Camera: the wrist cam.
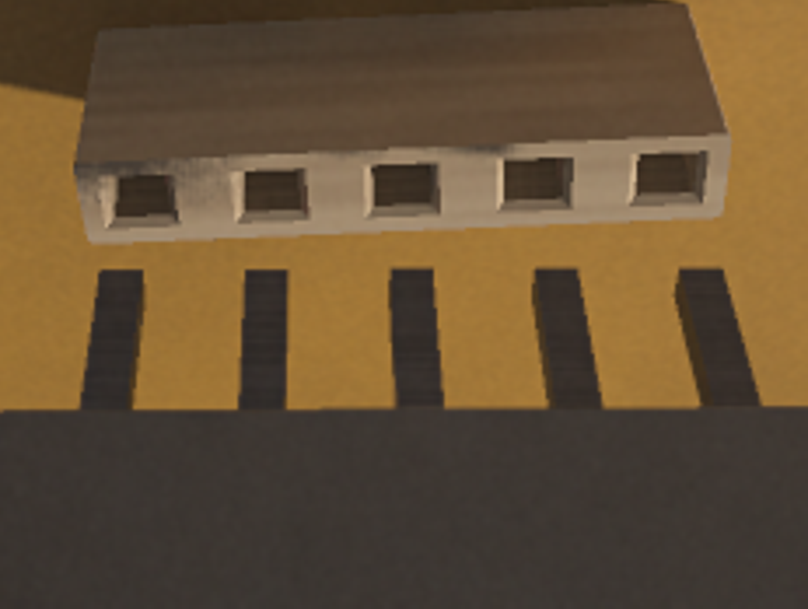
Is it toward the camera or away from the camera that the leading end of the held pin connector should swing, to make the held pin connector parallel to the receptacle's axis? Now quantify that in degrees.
0.0°

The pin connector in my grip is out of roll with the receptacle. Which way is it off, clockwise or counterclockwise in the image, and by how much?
Clockwise, by 3.2°.

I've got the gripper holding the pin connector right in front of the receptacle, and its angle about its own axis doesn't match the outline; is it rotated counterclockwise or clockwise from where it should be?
It's rotated 3.2° clockwise from where it should be.

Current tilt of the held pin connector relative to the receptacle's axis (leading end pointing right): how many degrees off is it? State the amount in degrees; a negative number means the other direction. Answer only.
0.0

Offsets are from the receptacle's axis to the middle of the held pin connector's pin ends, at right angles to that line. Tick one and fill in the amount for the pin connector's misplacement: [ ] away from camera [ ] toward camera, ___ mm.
Toward camera, 1.2 mm

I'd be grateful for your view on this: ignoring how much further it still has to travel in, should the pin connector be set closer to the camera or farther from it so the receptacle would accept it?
farther

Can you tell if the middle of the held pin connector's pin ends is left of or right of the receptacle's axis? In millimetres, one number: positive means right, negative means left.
+0.1

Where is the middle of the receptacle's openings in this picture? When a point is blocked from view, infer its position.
(402, 190)

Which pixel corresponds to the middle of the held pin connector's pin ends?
(410, 282)

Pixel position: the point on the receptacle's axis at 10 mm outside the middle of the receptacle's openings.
(411, 331)

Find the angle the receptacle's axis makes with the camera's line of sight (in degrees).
48.1°

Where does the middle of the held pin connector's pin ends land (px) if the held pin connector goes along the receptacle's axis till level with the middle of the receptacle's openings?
(403, 176)

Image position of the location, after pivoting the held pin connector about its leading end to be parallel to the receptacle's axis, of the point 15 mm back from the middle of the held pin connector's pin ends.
(428, 545)

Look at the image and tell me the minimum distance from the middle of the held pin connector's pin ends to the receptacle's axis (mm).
1.3 mm
